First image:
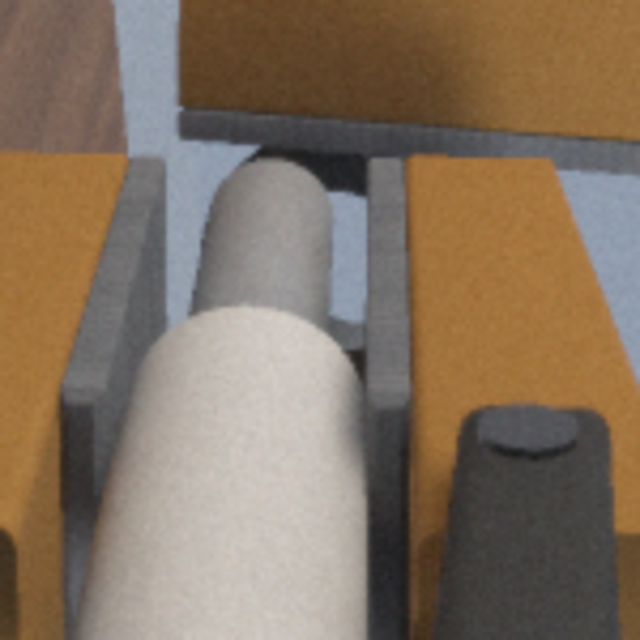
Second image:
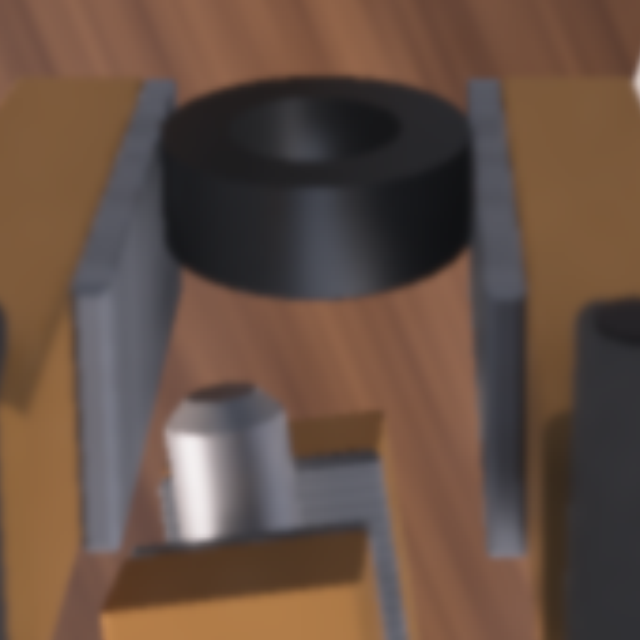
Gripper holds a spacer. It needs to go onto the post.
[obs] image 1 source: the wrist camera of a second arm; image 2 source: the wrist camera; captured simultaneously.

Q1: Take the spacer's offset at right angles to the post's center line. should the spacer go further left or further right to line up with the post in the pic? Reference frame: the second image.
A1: further left
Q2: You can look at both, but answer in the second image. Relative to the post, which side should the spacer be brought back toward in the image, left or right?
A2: Left
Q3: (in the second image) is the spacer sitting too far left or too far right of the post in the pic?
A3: too far right
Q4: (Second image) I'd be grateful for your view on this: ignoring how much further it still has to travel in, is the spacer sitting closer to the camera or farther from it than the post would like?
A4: closer
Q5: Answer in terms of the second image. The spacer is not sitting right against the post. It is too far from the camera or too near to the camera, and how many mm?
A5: Too near to the camera, by 5.3 mm.
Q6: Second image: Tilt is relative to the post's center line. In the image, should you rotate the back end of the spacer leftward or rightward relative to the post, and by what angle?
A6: Leftward, 6°
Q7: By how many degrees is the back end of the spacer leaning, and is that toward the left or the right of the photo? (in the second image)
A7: 6°, toward the right.
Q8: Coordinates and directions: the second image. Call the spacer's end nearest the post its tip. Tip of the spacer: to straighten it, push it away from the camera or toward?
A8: Toward
